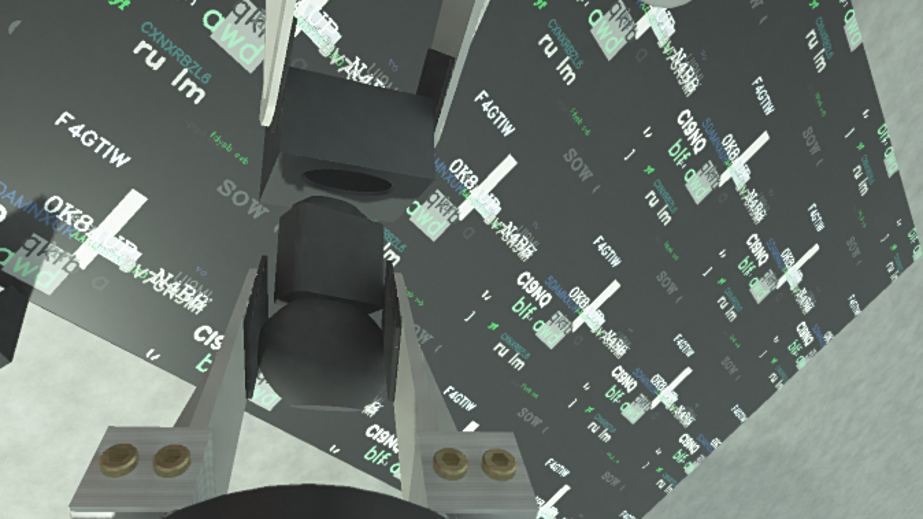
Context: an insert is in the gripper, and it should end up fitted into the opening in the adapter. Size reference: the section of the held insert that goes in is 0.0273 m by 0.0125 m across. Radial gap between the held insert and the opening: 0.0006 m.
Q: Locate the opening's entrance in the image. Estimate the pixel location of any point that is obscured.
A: [348, 183]

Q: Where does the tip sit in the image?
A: [333, 203]

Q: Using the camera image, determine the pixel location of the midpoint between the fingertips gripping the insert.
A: [326, 291]

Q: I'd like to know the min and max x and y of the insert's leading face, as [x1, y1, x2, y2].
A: [308, 195, 356, 211]

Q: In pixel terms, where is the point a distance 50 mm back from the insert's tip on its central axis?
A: [327, 365]

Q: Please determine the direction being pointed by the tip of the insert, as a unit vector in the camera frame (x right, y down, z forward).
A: [0.00, -0.92, 0.39]

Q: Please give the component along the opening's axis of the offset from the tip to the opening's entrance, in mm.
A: 7 mm

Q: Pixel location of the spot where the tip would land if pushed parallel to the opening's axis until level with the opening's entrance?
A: [333, 185]

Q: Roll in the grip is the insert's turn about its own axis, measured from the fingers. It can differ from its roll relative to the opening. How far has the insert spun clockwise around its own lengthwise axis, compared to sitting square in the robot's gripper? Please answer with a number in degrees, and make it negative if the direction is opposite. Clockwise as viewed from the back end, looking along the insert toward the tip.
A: 30

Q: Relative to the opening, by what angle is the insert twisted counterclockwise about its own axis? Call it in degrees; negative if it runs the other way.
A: -15

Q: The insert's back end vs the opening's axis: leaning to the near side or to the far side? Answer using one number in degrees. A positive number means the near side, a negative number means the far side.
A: 0

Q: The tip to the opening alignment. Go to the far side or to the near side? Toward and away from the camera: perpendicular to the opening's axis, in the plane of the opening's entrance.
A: Near side

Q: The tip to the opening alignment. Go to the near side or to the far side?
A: Near side

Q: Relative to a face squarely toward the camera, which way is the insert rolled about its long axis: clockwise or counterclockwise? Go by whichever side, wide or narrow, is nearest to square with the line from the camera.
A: Clockwise

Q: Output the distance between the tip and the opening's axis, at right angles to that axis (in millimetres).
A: 5 mm
